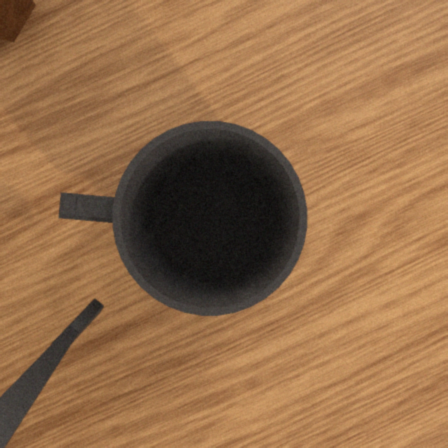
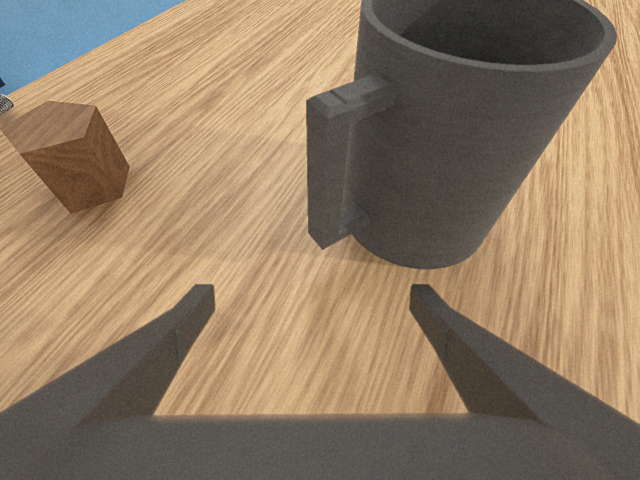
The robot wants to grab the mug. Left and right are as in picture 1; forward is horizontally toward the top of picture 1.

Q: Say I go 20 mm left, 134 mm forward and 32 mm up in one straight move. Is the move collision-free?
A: No
